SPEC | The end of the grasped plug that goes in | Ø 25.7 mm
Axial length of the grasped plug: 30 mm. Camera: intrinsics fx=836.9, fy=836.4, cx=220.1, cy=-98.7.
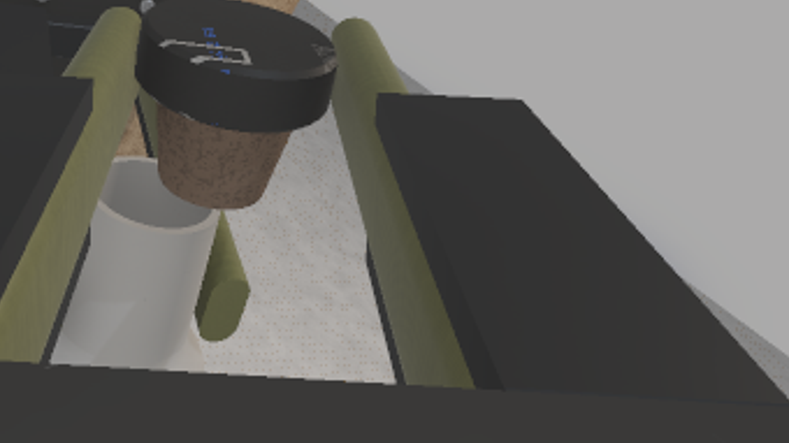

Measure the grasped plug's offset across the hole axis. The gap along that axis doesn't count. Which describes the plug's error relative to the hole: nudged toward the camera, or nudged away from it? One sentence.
It's nudged toward the camera.
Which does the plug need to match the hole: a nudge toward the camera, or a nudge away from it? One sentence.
It needs a nudge away from the camera.
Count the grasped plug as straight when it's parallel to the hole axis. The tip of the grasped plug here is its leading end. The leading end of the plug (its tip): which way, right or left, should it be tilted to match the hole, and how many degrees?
Left, 3°
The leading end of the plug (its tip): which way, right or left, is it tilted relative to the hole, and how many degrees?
Right, 3°
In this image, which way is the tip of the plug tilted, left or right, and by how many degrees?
Right, 3 degrees
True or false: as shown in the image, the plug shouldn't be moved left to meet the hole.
False
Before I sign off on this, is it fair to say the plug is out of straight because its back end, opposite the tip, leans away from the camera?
No
